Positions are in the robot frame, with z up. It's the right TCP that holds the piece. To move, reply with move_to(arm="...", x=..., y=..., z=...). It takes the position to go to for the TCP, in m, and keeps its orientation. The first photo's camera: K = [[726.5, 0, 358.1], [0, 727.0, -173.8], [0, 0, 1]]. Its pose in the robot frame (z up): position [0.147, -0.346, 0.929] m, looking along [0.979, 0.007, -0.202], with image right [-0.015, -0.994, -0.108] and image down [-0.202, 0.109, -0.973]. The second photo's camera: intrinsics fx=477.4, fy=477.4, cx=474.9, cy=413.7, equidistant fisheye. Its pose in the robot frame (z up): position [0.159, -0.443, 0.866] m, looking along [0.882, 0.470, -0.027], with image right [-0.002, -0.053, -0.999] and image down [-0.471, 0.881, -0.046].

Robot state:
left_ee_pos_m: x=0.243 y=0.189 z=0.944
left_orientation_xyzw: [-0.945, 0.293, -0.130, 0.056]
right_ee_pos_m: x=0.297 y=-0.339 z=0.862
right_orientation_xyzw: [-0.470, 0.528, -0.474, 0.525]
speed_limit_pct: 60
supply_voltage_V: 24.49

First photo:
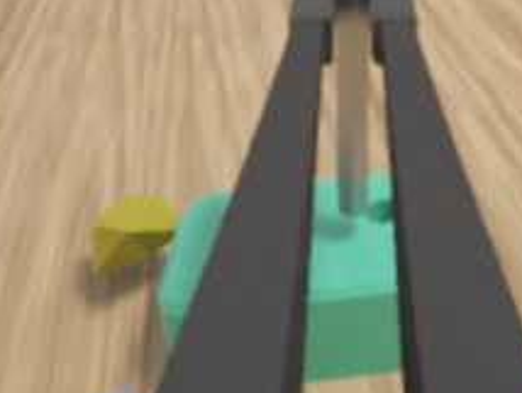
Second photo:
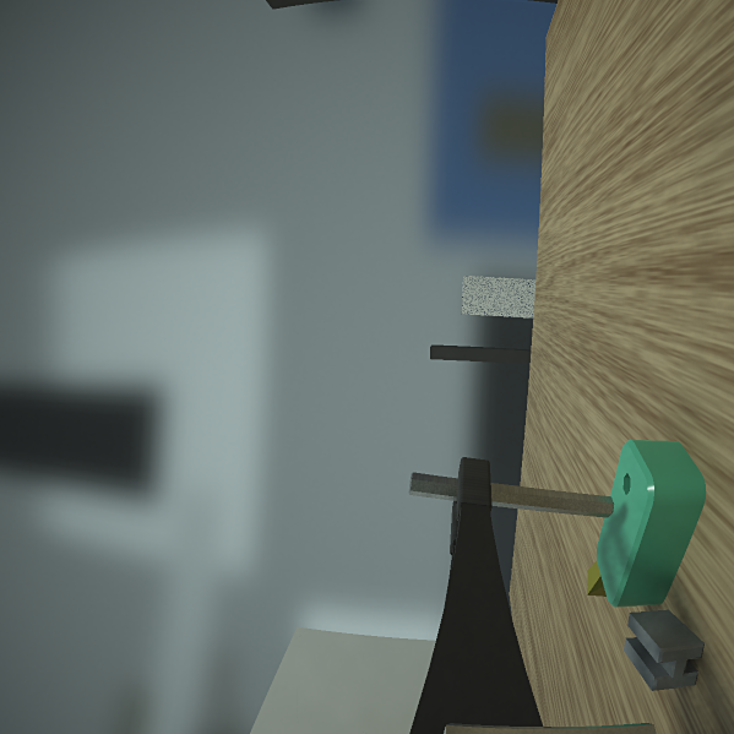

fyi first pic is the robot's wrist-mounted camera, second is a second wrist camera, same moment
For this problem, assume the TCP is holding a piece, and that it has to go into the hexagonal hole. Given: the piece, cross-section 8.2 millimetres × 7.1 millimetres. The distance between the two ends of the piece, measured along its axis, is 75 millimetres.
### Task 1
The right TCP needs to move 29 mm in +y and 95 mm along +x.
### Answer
move_to(arm="right", x=0.392, y=-0.310, z=0.862)

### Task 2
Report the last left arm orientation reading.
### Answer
[-0.945, 0.293, -0.130, 0.056]
